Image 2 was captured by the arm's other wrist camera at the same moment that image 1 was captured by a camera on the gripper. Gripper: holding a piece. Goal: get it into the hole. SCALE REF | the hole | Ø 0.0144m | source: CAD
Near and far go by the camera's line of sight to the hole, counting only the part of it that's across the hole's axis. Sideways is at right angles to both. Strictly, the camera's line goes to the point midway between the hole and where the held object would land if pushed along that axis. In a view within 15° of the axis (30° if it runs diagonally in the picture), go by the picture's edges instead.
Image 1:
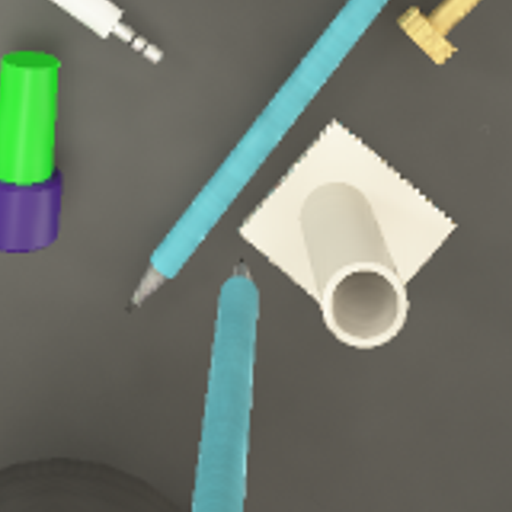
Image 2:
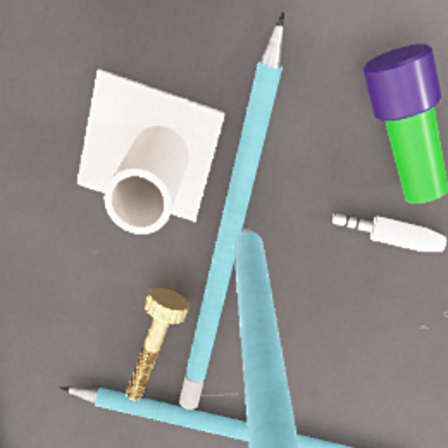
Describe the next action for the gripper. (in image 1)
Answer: Tilt the piece's back end 6.5 degrees right, pivoting on its leading end. Shift the piece 22.2 mm right and 19.9 mm away from the camera. Then guide it straight in.
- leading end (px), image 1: (242, 259)
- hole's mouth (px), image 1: (364, 304)
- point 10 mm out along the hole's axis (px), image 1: (372, 328)
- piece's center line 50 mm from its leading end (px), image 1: (228, 406)
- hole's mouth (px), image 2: (138, 202)
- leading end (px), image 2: (246, 228)
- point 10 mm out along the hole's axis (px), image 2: (131, 215)
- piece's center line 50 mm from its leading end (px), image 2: (255, 302)
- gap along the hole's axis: 10.6 mm
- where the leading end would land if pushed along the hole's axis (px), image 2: (248, 213)
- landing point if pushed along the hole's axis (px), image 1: (239, 237)
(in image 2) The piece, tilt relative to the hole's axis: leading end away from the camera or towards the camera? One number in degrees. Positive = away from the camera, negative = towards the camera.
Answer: 5.4
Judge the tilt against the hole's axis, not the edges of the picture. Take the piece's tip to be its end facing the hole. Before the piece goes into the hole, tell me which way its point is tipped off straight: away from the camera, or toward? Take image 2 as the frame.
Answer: Away
